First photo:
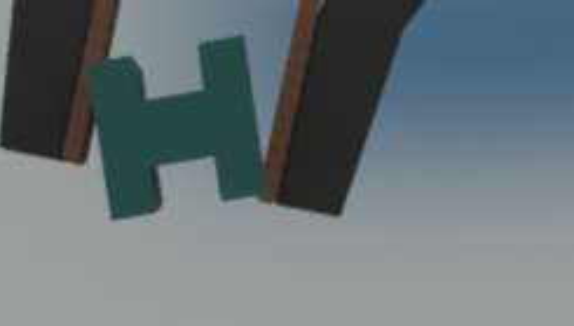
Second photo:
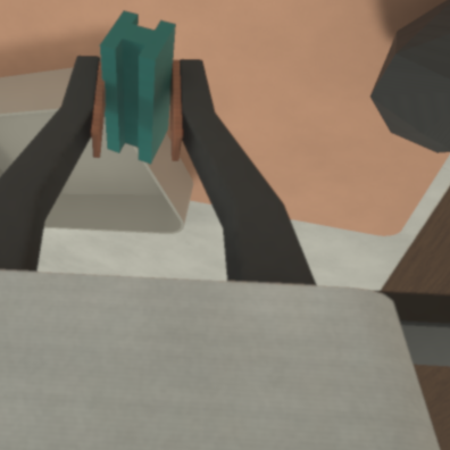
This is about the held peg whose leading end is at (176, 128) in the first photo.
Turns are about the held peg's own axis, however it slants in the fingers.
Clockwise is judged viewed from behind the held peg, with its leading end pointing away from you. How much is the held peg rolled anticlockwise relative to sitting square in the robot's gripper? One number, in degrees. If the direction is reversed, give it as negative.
-21
